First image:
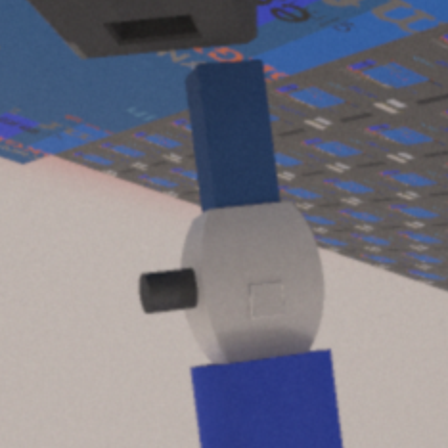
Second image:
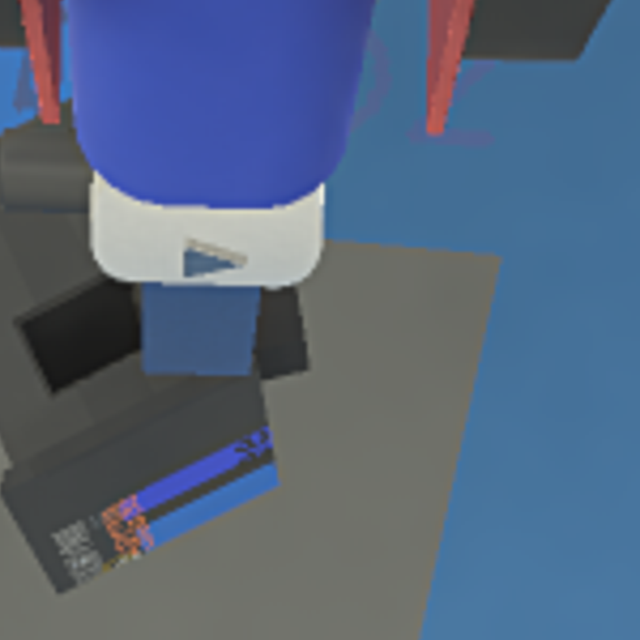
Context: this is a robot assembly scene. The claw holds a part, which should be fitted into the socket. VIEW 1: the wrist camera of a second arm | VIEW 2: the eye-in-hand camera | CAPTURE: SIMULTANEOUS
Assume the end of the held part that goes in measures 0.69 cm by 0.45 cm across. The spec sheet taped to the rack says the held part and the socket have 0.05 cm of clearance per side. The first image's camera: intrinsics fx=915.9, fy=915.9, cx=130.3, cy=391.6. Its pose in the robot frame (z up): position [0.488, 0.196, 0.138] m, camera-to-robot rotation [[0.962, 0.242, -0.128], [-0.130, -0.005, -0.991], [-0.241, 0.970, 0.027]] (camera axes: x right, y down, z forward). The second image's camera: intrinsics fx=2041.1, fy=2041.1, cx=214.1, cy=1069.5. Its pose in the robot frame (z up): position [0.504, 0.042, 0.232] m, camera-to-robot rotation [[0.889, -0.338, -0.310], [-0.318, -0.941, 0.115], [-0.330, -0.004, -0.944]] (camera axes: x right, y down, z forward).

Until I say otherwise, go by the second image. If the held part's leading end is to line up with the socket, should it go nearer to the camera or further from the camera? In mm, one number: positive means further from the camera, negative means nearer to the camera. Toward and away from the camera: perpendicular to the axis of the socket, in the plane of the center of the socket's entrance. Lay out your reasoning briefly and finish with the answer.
The second image: leading end at [197, 342], socket at [87, 330]
The first image: leading end at [222, 68], socket at [153, 30]
Let g be the gap along the axis, d the offset away from the second image's camera, and s the offset to the right in the second image
s ≈ 6.7 mm
In the second image it looks -3.2 mm out along the axis: 0.42 g + 0.91 d - 0.05 s = -3.2
In the first image it looks 3.7 mm out along the axis: 0.94 g - 0.34 d - 0.02 s = 3.7
Solving: g = 2.5 mm, d = -4.3 mm
Answer: 4.3
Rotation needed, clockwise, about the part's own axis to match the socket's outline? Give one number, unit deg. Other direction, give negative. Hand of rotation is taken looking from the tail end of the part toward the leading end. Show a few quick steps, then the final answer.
Across its leading end, its midline runs from [144, 340] to [249, 344]
Matched to the socket, that would run from [149, 364] to [244, 321]
So it's rolled about 27° clockwise
Answer: -27
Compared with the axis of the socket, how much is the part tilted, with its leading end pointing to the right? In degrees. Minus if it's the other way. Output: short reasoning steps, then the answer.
Leading end at [197, 342]
30 mm back along its center line: [213, 97]
If it were straight, that would be at [137, 100]
The difference has a component of 73.3 px to the right
At about 19.72 px/mm, that's 73.3 / 19.72 = 3.7 mm
Its tail end leans asin(3.7 / 30) = 7° that way, so its leading end points to the left
Answer: -7
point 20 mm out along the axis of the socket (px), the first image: [154, 236]
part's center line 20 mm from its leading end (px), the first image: [247, 264]
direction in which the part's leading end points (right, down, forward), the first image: [-0.13, -0.99, -0.05]
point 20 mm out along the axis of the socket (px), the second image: [33, 185]
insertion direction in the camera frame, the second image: [0.09, 0.06, 0.99]
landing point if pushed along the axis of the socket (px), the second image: [200, 358]
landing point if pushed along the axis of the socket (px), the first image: [222, 43]
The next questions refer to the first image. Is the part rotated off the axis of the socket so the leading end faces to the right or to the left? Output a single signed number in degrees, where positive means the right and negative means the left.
-7
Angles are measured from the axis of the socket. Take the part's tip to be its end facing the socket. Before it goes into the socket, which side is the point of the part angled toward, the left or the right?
It's angled toward the left.
